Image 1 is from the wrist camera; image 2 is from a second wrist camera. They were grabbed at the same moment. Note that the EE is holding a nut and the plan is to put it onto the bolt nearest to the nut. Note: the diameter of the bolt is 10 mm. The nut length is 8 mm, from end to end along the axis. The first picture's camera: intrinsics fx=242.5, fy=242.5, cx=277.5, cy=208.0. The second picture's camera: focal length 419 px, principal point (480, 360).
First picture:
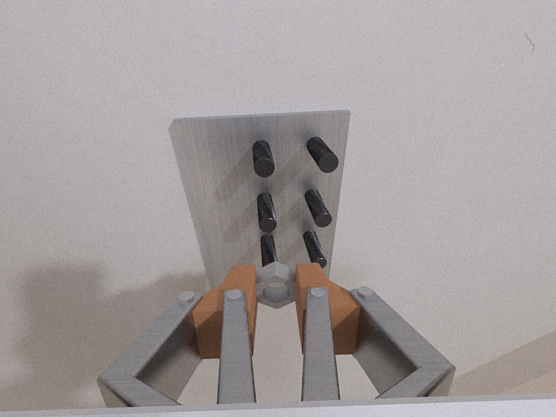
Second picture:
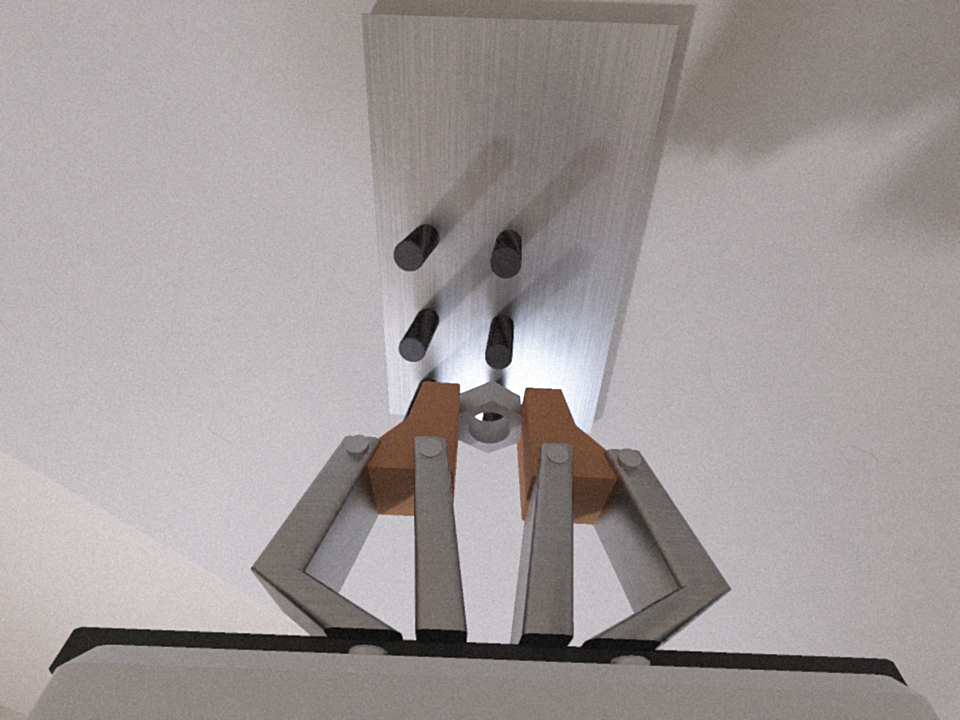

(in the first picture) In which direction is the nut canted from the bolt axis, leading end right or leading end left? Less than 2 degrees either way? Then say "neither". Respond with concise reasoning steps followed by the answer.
Leading end at (276, 277)
10 mm back along its center line: (276, 295)
If it were straight, that would be at (278, 297)
The difference has a component of 2.0 px left
At about 2.56 px/mm, that's 2.0 / 2.56 = 0.8 mm
Its tail end leans asin(0.8 / 10) = 5° that way, so its leading end points right
Answer: right

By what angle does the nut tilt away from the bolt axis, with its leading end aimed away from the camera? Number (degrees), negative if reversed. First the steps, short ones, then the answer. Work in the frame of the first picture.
If it were straight, the nut would be seen about 49° from end-on
It's seen about 43° from end-on
Its tail end leans 49 - 43 = 6° closer to the camera, so its leading end points farther from the camera
Answer: 6

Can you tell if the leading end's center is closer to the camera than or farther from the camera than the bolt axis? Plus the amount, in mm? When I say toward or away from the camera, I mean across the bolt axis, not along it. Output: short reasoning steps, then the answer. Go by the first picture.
The first picture: leading end at (276, 277), bolt at (267, 225)
The second picture: leading end at (489, 406), bolt at (498, 357)
Let g be the gap along the axis, d the offset away from the first picture's camera, and s the offset to the right in the first picture
s ≈ 0.6 mm
In the first picture it looks 22.5 mm out along the axis: 0.6 g + 0.8 d = 22.5
In the second picture it looks 13.5 mm out along the axis: 0.47 g - 0.88 d + 0.09 s = 13.5
Solving: g = 33.8 mm, d = 2.8 mm
Answer: farther, 2.8 mm

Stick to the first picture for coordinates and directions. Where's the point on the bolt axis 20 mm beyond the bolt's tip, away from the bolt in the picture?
(271, 251)

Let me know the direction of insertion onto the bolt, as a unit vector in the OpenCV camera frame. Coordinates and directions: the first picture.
[-0.11, -0.53, 0.84]

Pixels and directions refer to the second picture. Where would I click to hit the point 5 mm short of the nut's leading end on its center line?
(489, 419)

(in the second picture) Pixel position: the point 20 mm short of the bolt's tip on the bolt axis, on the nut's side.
(494, 388)

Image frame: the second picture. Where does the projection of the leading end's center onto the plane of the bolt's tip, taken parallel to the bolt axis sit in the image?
(496, 350)

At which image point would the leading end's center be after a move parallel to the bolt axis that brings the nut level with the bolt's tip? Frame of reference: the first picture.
(269, 229)

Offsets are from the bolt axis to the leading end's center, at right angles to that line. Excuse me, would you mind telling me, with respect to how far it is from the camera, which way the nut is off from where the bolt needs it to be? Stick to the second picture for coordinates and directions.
Too near the camera

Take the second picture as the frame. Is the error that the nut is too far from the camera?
No
